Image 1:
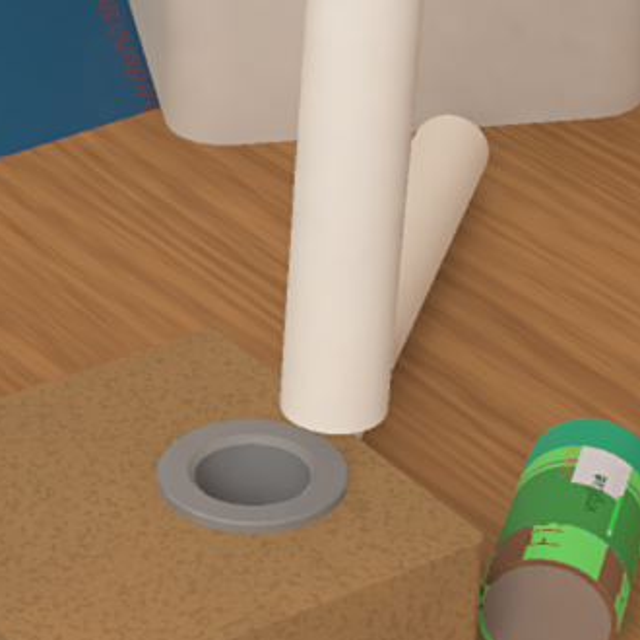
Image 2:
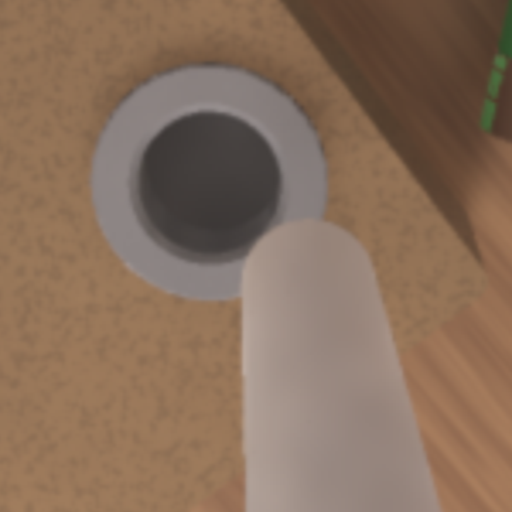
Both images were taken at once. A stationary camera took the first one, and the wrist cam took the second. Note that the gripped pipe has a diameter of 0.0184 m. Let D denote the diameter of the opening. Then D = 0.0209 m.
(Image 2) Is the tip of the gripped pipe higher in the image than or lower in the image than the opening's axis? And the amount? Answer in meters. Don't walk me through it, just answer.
lower, 0.0096 m
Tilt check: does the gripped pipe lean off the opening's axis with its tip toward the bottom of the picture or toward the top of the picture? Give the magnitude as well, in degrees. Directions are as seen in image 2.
down, 1 deg
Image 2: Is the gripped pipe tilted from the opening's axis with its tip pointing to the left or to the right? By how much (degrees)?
left, 2 deg
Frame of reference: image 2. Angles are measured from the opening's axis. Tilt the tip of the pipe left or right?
Right
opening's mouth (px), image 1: [252, 469]
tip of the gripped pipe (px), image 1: [333, 405]
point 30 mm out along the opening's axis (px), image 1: [254, 324]
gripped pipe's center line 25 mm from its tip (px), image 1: [343, 277]
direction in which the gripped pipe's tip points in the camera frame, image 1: [0.01, 0.84, 0.55]
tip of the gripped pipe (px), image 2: [308, 285]
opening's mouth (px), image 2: [209, 185]
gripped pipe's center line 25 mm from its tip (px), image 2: [315, 331]
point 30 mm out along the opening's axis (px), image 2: [199, 233]
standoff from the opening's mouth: 0.0200 m
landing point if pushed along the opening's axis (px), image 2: [308, 250]
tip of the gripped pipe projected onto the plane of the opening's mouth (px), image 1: [330, 502]
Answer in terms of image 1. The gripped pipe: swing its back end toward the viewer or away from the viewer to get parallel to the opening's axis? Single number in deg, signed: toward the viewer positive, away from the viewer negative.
+1
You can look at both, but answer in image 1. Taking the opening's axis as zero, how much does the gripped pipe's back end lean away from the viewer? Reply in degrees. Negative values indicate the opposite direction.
+1
